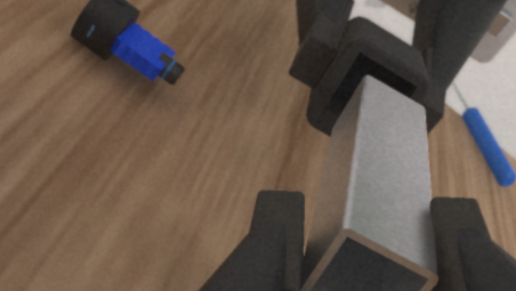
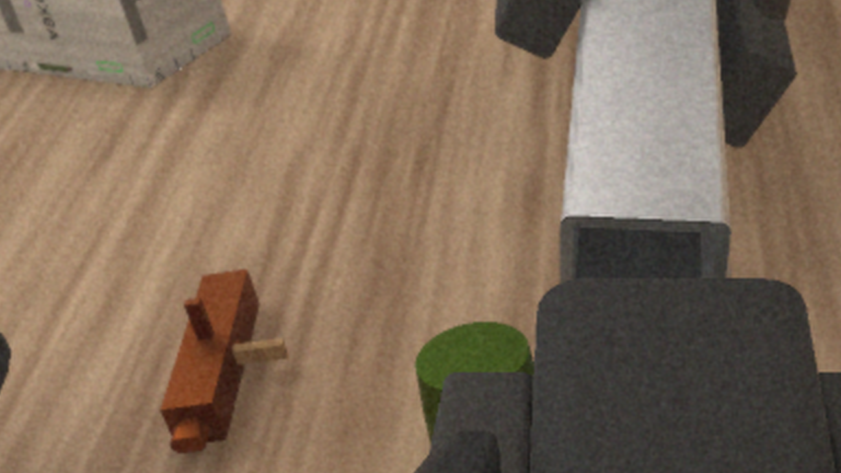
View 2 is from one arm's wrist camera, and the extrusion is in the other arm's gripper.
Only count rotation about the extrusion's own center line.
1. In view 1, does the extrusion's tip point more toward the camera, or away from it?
Away
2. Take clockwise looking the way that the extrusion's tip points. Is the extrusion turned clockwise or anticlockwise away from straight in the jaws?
Clockwise
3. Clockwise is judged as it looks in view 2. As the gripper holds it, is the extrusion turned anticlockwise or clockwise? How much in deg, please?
Anticlockwise, 27°
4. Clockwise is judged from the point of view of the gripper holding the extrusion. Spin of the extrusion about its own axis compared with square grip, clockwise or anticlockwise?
Clockwise
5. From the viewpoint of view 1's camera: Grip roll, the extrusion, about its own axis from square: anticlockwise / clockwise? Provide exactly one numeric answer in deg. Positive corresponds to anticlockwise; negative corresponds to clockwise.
-27
